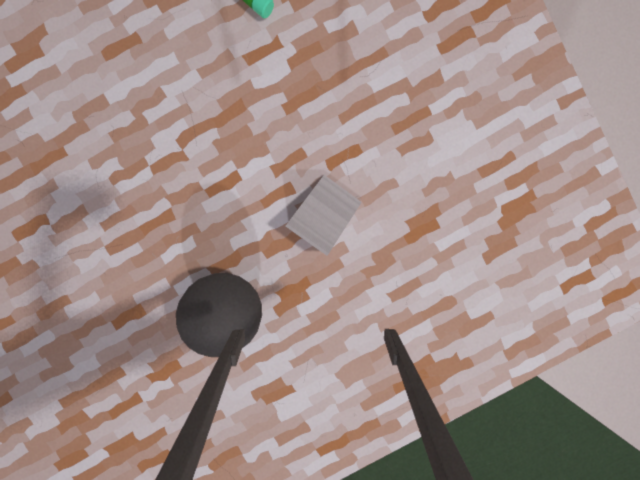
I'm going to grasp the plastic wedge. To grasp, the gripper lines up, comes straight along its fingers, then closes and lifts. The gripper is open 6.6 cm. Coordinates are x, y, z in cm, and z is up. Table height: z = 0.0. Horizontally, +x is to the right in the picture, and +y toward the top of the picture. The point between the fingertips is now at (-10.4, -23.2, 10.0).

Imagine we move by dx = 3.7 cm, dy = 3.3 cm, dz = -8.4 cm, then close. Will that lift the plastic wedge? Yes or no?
No

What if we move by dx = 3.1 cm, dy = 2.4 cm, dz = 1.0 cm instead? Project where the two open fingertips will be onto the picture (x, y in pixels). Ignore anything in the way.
(310, 287) and (460, 287)

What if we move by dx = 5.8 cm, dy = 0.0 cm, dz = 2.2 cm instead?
(377, 354) and (538, 353)

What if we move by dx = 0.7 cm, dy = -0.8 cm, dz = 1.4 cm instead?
(255, 363) and (407, 362)

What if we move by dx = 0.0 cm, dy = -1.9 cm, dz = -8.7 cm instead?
(271, 312) and (357, 312)

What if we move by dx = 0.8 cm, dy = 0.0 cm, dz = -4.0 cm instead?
(273, 308) and (382, 307)

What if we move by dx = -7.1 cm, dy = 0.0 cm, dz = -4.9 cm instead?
(148, 304) and (254, 303)

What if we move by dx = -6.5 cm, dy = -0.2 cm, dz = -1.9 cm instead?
(130, 324) and (254, 323)

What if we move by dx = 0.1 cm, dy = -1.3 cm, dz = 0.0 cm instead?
(247, 360) and (385, 359)
